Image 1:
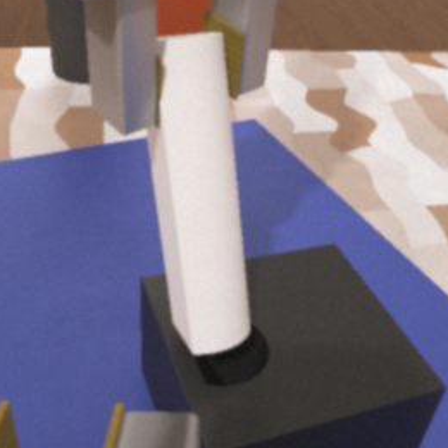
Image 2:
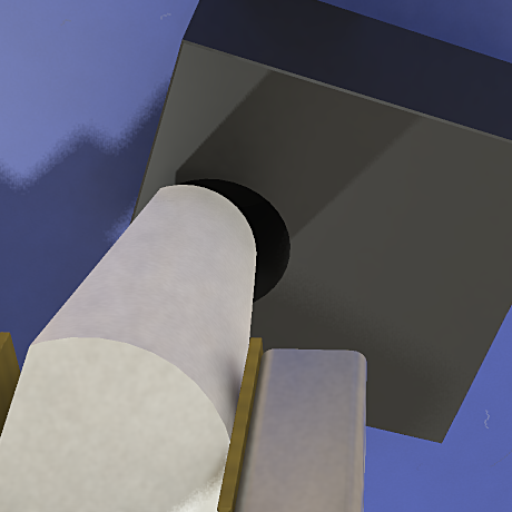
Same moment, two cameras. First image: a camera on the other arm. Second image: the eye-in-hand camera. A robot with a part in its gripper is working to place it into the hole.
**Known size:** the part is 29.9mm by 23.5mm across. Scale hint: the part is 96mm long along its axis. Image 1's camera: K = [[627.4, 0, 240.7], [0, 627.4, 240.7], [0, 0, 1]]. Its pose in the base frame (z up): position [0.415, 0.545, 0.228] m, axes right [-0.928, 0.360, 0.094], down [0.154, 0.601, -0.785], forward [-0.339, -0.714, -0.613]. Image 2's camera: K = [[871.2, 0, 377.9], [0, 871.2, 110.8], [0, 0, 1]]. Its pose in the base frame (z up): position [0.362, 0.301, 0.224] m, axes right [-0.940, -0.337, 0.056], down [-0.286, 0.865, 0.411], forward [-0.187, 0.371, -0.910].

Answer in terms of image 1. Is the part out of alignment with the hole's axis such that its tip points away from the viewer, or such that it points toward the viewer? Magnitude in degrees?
Toward, 18°
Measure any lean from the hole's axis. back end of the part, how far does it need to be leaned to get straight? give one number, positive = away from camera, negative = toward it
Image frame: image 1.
-18°
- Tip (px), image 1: (206, 331)
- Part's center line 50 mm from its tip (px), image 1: (189, 190)
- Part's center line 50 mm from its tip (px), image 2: (147, 335)
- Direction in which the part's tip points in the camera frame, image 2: [-0.12, -0.07, 0.99]
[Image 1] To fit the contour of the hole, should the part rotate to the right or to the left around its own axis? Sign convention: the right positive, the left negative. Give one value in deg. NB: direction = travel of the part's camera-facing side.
0
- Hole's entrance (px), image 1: (221, 348)
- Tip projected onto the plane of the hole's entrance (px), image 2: (188, 234)
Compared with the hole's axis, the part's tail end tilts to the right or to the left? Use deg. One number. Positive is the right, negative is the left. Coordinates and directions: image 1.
-11
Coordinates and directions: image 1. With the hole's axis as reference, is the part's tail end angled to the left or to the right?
Left
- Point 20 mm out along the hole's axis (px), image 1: (226, 307)
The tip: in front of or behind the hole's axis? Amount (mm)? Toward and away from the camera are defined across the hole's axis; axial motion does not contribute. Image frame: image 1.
In front, 0.7 mm
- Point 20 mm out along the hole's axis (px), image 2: (200, 304)
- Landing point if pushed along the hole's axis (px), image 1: (205, 348)
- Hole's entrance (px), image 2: (212, 247)
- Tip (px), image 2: (182, 256)
